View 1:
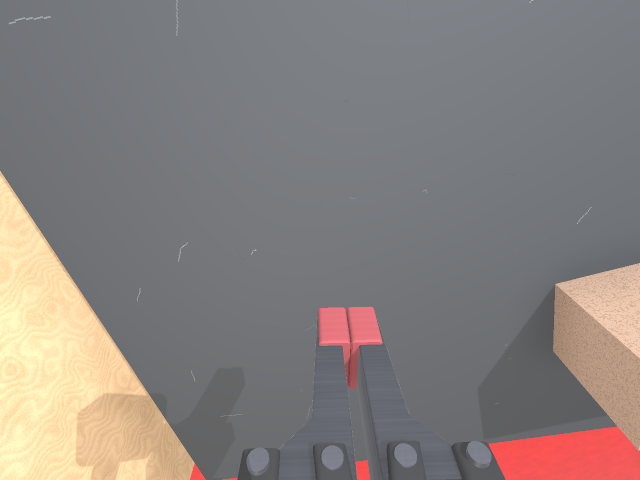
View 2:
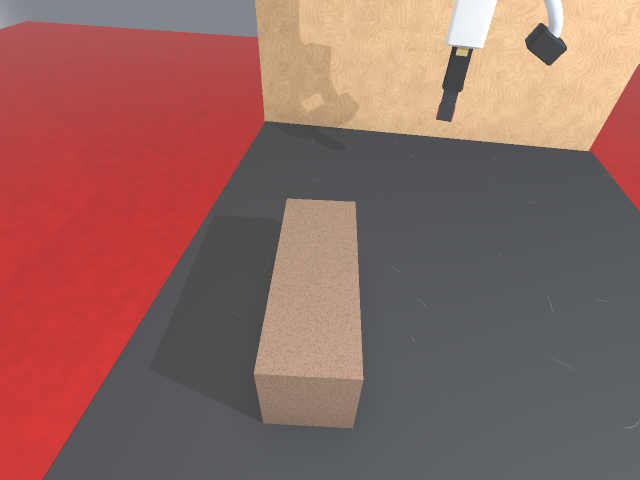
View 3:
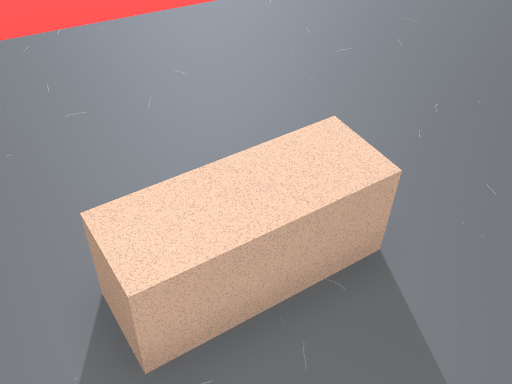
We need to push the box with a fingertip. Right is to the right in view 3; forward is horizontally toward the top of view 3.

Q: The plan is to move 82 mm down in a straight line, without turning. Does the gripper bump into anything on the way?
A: No
